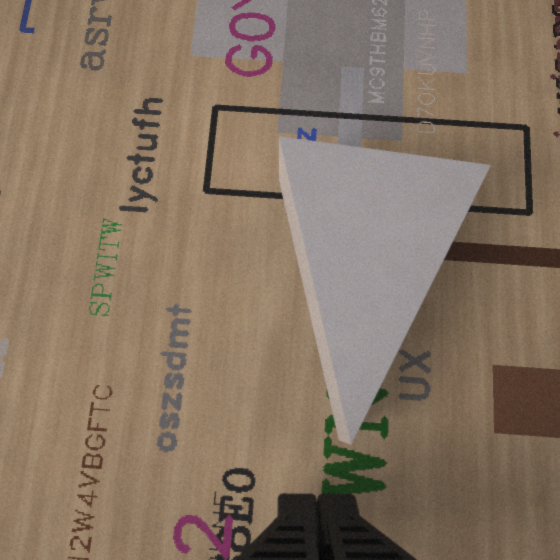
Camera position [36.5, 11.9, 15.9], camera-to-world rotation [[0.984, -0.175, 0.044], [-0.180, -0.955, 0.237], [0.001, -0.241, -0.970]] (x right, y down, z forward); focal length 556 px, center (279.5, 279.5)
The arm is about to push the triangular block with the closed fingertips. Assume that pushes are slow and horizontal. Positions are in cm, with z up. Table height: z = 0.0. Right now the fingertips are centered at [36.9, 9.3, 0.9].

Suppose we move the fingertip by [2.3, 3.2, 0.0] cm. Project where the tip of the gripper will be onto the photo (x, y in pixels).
[377, 379]

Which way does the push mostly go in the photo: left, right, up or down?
up

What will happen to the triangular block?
It slides, and turns counterclockwise by about 10° (seen from above).
